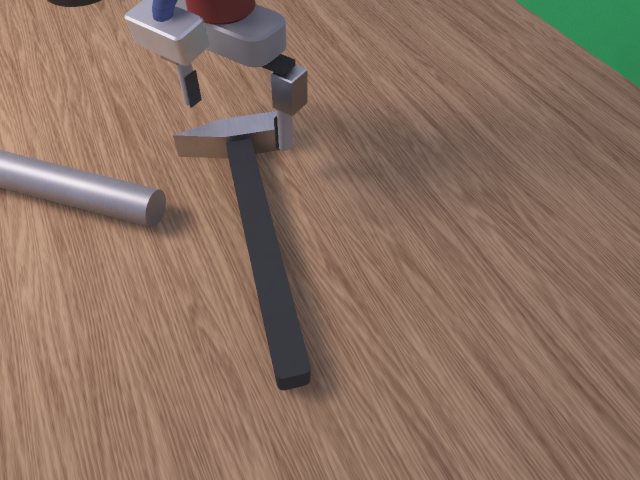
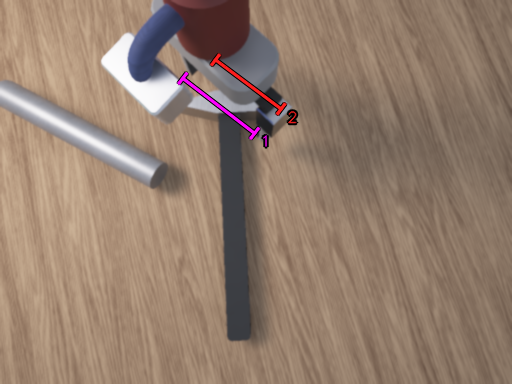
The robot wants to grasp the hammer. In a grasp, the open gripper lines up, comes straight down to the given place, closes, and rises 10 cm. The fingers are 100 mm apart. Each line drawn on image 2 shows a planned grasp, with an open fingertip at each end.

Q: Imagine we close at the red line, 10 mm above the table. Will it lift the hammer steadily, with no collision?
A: No
